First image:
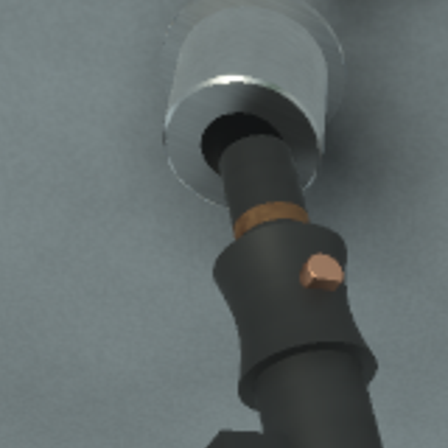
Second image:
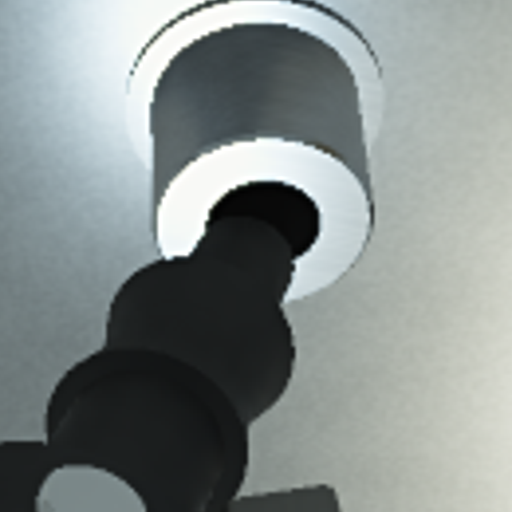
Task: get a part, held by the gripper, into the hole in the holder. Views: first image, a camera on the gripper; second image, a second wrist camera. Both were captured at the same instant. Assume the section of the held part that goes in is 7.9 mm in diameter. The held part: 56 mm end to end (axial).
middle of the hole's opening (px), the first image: [242, 148]
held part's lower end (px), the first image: [255, 158]
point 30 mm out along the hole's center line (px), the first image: [215, 338]
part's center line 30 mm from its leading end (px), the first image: [314, 405]
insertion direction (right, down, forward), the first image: [-0.01, -0.73, 0.68]
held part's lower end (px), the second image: [245, 261]
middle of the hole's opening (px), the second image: [263, 225]
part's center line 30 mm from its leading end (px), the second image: [133, 463]
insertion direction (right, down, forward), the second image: [-0.01, -0.73, 0.68]
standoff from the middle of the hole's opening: 2.9 mm
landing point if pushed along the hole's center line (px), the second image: [243, 236]
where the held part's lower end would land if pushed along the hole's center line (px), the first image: [257, 142]
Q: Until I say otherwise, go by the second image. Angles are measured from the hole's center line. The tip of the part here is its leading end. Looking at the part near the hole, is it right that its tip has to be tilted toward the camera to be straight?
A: Yes
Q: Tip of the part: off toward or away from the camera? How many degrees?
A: Away, 15.8°
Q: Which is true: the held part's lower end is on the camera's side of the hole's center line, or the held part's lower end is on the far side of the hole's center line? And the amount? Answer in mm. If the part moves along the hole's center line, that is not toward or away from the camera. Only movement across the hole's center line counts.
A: far side, 0.9 mm
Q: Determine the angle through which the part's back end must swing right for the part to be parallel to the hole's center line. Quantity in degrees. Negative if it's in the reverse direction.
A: 15.3
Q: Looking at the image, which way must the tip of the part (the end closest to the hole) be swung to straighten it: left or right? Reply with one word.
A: left
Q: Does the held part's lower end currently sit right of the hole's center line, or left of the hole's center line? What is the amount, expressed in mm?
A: left, 1.6 mm
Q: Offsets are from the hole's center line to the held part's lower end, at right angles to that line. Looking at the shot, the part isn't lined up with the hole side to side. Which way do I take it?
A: Right
